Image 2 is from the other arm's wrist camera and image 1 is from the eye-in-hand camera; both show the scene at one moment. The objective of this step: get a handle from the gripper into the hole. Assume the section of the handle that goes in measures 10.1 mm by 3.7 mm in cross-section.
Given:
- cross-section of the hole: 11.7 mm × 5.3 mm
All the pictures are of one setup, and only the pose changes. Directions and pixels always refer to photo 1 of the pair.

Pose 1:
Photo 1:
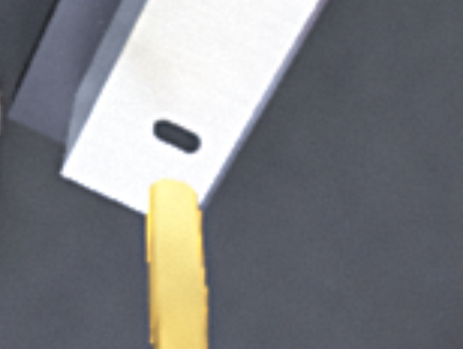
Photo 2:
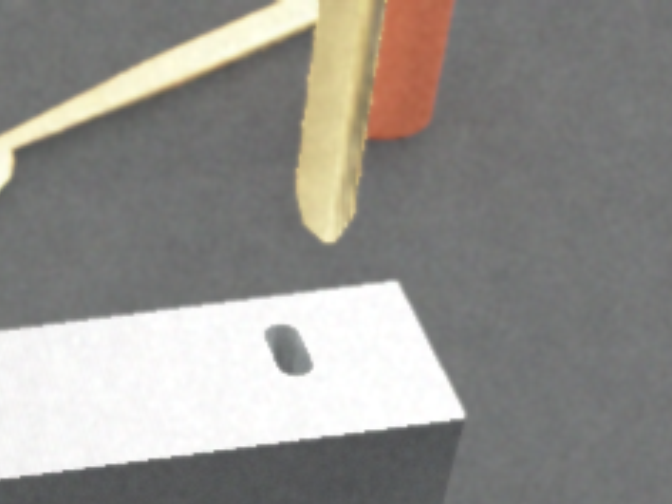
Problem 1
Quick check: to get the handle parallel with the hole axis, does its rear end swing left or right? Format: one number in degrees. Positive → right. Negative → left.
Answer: -1.3
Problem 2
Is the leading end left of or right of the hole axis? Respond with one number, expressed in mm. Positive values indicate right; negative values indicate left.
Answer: -0.9
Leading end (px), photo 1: (172, 182)
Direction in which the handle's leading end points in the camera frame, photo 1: [-0.03, -0.61, 0.79]

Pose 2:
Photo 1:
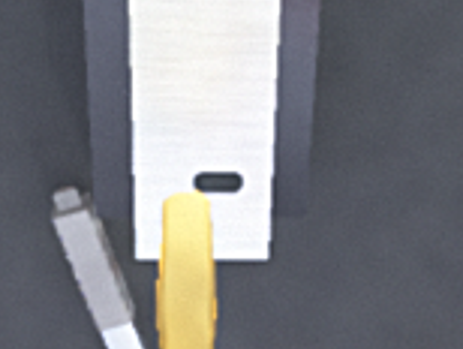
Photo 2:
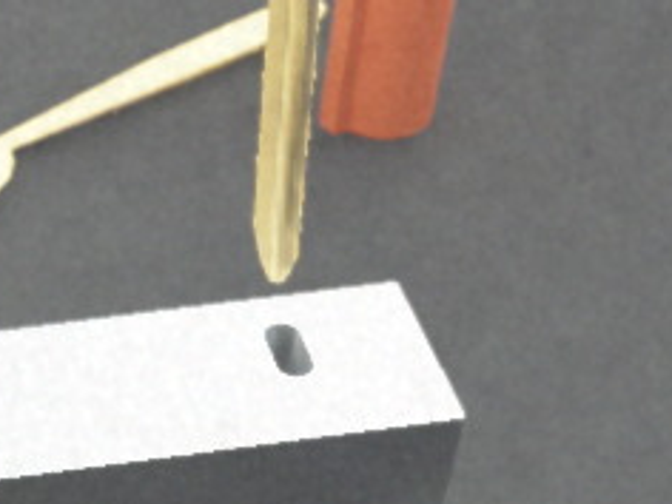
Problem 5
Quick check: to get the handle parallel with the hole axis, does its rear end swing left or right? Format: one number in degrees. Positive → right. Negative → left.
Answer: 0.0
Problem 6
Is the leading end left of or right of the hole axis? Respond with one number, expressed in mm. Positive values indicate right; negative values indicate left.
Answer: -6.6
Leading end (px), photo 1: (186, 196)
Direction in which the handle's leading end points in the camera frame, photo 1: [0.00, -0.57, 0.82]
